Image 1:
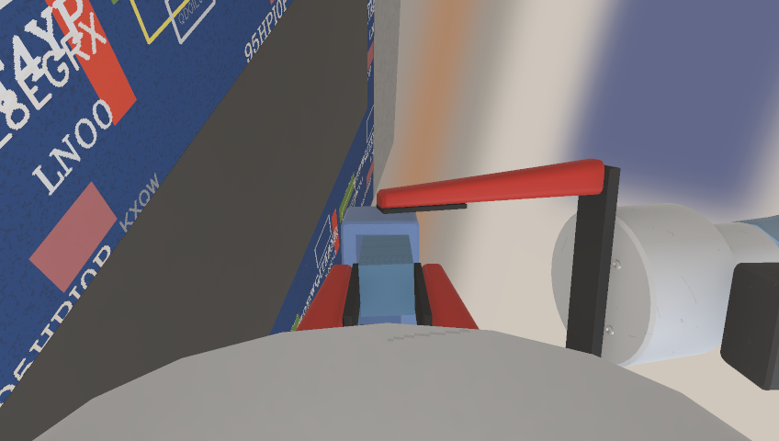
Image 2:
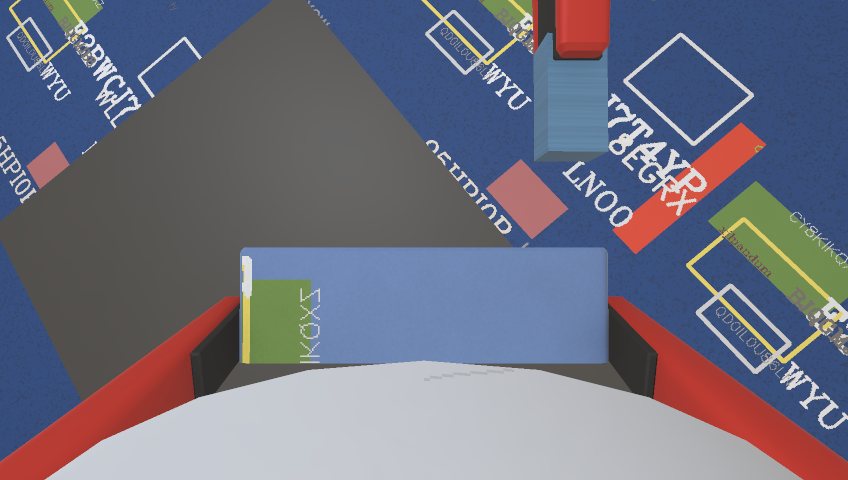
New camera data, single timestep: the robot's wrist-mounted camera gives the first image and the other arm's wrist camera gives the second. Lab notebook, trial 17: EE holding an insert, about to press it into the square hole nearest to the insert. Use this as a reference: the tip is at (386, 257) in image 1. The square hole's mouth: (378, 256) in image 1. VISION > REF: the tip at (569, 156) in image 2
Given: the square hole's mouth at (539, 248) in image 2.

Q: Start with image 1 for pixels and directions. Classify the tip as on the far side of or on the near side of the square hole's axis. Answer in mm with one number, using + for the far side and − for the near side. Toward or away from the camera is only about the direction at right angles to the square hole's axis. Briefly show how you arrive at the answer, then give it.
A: Image 1: tip at (386, 257), square hole at (378, 256)
Image 2: tip at (569, 156), square hole at (539, 248)
Let g be the gap along the axis, d the offset away from image 1's camera, and s the offset to the right in image 1
s ≈ 3.1 mm
In image 1 it looks 0.2 mm out along the axis: 0.31 g + 0.95 d - 0.02 s = 0.2
In image 2 it looks 25.4 mm out along the axis: 1.0 g + 0.01 s = 25.4
Solving: g = 25.4 mm, d = -8.0 mm
So: -8.0

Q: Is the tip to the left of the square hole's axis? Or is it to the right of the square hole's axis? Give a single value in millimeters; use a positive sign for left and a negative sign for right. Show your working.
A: Tip at (386, 257), square hole at (378, 256)
Gap along the axis ≈ 25.4 mm
Pushed straight in, it lands at (386, 237)
Its miss has a component of 7.6 px right
Scale that way ≈ 2.47 px/mm
Offset = 7.6 / 2.47 = 3.1 mm
So: -3.1
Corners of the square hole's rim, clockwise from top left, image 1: (355, 234), (401, 234), (401, 277), (356, 277)
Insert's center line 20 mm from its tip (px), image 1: (386, 276)
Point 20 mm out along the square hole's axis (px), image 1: (377, 273)
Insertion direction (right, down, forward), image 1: [-0.01, -0.24, 0.97]
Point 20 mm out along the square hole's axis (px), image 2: (538, 177)
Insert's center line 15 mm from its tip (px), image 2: (569, 103)
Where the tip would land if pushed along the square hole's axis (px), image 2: (570, 248)
